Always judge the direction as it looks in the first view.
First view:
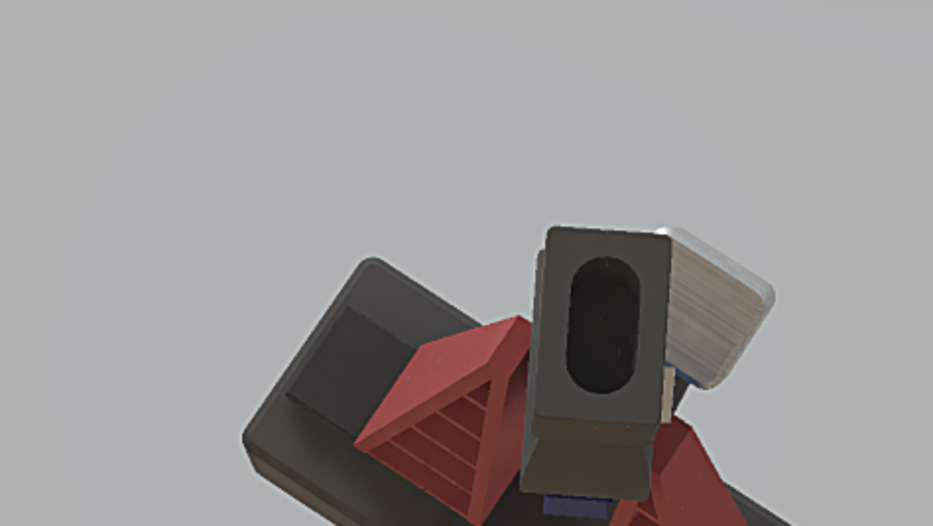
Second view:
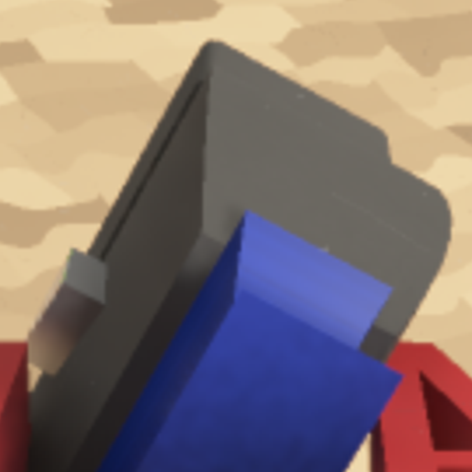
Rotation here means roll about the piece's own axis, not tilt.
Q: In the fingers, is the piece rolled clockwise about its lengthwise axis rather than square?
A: no
